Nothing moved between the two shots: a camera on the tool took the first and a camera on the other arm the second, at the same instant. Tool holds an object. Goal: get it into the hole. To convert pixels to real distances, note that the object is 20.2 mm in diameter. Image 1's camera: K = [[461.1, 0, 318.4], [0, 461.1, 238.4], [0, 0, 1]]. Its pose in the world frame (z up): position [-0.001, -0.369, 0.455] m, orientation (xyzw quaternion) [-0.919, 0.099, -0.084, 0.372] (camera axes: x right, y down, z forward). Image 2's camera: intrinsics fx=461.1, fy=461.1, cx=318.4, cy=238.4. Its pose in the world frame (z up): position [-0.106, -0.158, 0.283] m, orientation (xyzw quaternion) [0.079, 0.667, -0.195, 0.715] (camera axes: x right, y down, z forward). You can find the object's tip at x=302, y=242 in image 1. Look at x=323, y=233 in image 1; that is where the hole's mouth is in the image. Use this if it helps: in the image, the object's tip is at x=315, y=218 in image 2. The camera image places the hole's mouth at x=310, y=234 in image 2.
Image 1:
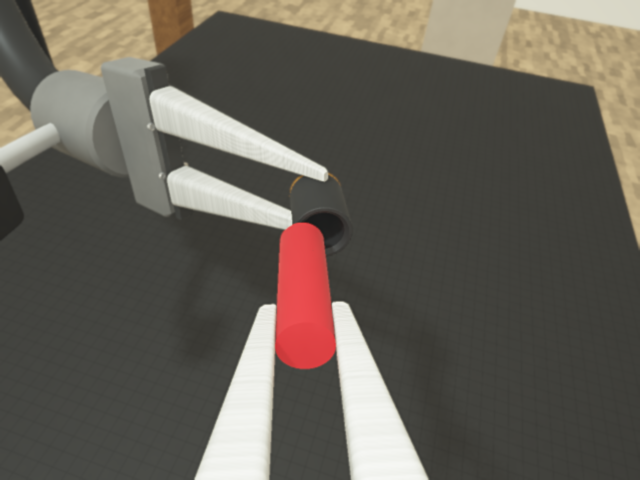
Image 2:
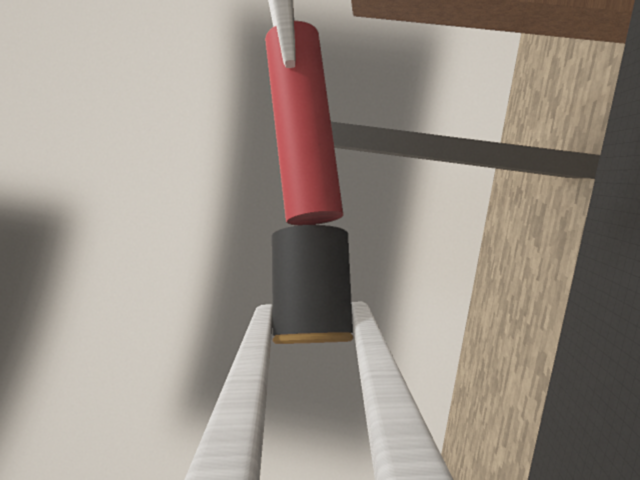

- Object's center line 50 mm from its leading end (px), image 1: x=304, y=308
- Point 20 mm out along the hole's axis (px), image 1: x=327, y=259
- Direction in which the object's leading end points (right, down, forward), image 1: [-0.05, -0.49, 0.87]
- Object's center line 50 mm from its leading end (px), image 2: x=298, y=87
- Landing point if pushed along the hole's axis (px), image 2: x=315, y=227
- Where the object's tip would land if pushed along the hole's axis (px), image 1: x=301, y=238
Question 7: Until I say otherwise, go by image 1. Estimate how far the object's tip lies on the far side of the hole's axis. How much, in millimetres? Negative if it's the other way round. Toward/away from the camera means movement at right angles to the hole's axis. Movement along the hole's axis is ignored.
0.9
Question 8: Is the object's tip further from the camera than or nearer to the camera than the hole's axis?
Further
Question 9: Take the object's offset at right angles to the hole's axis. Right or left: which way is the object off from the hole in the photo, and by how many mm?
Left, 10.3 mm
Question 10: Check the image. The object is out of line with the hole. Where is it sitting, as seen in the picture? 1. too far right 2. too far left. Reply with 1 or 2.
2
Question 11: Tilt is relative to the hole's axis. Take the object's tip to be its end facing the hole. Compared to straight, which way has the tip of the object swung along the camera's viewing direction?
Away from the camera
